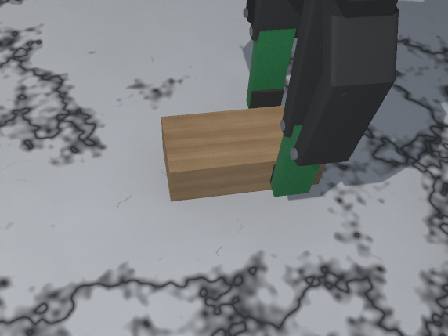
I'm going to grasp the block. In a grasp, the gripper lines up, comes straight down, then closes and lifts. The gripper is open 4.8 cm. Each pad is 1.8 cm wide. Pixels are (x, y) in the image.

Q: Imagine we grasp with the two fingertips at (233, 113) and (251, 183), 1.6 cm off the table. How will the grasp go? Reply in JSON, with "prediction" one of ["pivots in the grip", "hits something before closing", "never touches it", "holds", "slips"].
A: {"prediction": "holds"}
